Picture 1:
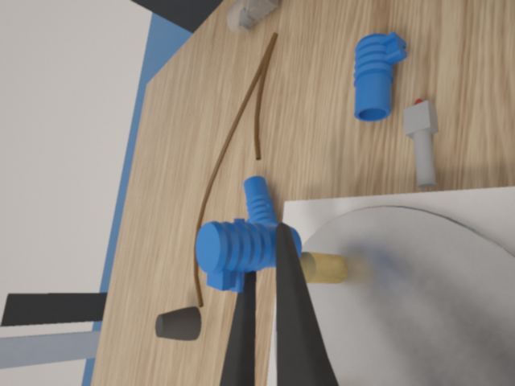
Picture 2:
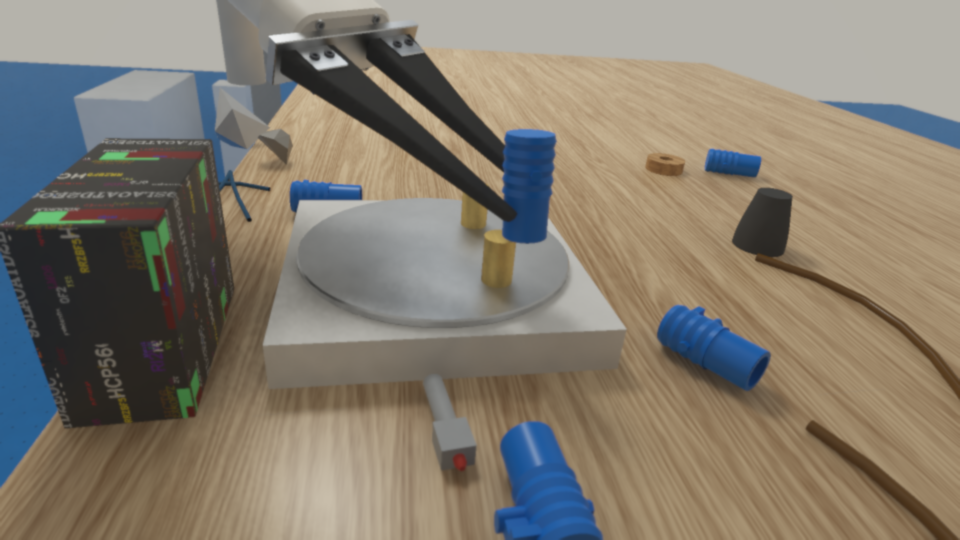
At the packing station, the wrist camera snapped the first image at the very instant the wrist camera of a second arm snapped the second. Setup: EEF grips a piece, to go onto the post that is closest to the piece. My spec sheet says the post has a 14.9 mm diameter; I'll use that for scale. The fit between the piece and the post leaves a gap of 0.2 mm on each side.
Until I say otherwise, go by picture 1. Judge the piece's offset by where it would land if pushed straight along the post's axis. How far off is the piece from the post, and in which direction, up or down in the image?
9.5 mm up
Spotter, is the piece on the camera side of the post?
No
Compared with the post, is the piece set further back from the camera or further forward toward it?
Further back
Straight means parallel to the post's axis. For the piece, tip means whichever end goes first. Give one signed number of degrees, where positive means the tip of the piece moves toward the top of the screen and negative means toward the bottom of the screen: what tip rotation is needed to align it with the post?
-5.4
